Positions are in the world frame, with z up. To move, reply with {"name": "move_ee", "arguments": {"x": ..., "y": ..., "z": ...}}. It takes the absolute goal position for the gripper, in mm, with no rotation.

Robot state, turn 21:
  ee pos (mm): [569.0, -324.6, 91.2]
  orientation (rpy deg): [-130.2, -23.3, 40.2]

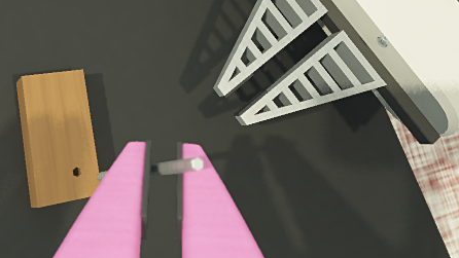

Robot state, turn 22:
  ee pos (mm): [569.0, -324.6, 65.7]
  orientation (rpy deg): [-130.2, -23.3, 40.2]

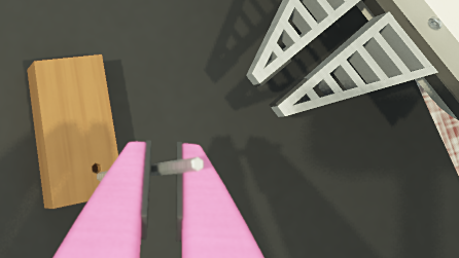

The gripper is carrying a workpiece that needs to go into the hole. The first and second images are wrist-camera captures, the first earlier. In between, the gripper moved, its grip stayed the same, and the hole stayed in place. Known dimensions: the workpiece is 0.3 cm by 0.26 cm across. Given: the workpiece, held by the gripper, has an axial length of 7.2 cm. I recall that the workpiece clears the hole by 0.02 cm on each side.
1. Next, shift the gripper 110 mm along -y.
{"name": "move_ee", "arguments": {"x": 569.0, "y": -434.6, "z": 65.7}}
